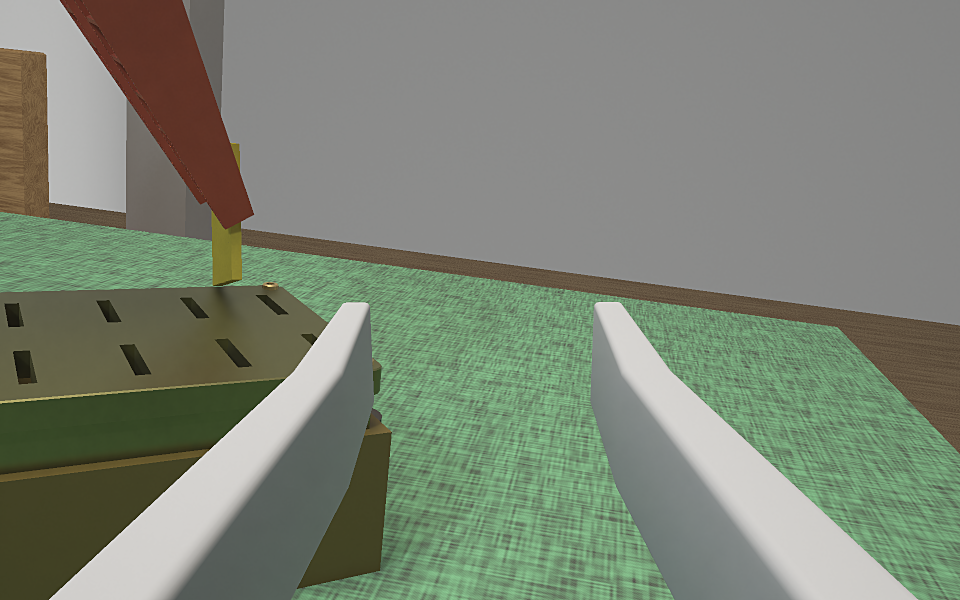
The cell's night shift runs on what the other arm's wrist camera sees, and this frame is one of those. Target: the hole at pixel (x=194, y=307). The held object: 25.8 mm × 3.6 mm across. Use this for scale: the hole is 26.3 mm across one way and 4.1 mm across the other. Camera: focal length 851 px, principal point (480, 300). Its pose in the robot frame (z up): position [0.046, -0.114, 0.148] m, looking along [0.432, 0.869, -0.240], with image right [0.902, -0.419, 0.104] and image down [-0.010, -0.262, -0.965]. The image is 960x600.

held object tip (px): (226, 283)
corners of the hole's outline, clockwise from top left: (179, 297), (191, 297), (209, 318), (196, 318)
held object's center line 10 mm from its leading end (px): (226, 255)
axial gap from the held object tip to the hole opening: 4.3 mm
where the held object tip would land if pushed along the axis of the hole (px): (226, 294)

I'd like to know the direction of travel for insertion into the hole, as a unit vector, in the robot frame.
[0.00, 0.00, -1.00]

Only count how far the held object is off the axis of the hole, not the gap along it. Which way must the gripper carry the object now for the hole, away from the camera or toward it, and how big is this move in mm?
Toward the camera, 18.4 mm.

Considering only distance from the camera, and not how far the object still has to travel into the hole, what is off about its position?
It is too far from the camera

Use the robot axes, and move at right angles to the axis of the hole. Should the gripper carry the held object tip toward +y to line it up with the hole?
no

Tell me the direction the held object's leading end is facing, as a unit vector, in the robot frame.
[0.00, -0.32, -0.95]

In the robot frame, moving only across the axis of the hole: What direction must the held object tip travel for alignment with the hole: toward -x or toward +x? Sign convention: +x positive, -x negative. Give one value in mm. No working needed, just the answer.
-13.3

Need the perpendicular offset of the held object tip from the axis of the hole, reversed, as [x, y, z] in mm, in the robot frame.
[-13.3, -16.7, 0.0]

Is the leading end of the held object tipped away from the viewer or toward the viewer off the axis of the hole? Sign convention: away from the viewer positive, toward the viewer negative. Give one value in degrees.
-19

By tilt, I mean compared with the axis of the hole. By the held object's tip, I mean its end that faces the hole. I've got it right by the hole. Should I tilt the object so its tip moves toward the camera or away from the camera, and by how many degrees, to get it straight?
Tip away from the camera, 19°
